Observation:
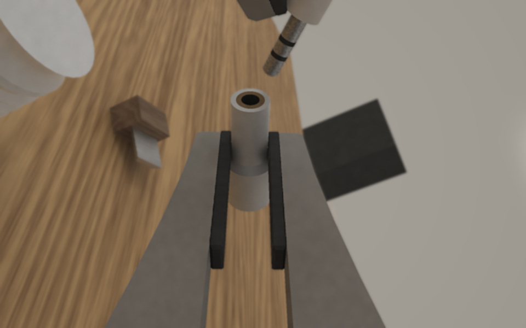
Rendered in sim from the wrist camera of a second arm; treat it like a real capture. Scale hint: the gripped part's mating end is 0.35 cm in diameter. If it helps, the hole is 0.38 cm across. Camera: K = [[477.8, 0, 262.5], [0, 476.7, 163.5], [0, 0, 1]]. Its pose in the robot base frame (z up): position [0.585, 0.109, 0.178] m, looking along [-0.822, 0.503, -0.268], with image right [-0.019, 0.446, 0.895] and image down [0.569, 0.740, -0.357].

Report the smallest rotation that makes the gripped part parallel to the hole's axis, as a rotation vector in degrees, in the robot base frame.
[24, 5, 2]
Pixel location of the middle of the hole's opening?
(250, 99)
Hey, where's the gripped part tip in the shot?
(269, 72)
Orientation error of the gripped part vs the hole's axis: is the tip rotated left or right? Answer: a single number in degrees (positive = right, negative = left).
-24
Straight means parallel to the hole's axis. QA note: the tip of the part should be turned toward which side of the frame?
Right
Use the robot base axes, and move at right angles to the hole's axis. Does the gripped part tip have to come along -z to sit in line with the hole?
Yes
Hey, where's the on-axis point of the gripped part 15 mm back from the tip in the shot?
(304, 9)
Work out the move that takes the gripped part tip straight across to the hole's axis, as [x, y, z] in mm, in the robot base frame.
[4.9, -1.0, -3.5]
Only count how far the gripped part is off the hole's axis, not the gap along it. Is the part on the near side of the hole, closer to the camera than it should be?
No
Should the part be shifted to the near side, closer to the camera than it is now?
Yes
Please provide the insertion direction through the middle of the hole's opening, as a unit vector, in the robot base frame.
[-0.16, 0.87, -0.47]
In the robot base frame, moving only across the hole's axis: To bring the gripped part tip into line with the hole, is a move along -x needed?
No
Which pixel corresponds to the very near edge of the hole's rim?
(250, 105)
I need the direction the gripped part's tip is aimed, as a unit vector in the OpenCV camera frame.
[-0.43, 0.69, 0.58]
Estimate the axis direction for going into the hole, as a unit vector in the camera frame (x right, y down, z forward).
[-0.03, 0.72, 0.70]
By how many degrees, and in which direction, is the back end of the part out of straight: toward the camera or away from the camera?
4°, away from the camera
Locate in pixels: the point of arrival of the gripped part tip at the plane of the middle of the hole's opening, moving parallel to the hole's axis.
(268, 86)
